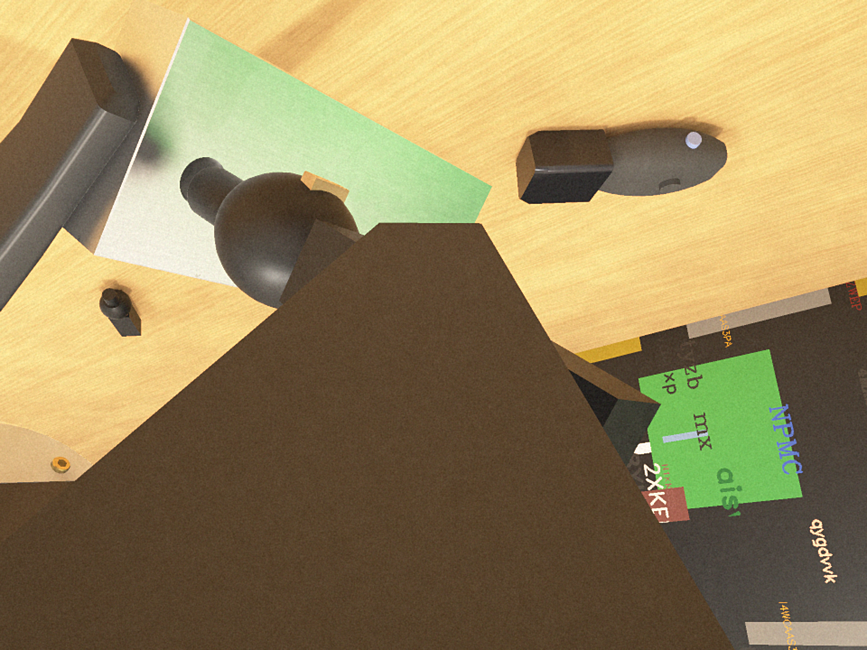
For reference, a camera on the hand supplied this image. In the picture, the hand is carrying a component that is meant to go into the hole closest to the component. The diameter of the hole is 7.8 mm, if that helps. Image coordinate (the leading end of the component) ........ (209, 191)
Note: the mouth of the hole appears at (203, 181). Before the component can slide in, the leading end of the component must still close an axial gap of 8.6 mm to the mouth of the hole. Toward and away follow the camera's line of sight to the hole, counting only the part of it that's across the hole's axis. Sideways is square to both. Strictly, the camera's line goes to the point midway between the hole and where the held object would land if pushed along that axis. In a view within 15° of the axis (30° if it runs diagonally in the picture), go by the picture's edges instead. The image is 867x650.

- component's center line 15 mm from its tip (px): (272, 231)
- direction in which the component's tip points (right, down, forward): [-0.71, -0.45, 0.55]
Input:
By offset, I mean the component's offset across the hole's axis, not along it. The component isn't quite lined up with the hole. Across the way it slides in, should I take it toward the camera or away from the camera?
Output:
away
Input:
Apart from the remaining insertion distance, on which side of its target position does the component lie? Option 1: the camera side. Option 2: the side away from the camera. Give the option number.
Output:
1
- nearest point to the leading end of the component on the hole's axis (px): (233, 201)
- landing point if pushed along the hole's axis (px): (179, 171)
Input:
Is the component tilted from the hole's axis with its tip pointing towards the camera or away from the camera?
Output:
towards
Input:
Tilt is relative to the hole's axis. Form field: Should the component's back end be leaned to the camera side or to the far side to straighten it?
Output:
The back end should be leaned 2° to the camera side.
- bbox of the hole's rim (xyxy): [179, 157, 225, 206]
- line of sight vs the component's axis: 38°
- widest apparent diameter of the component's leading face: 53 px
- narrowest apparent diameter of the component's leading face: 44 px
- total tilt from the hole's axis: 2°
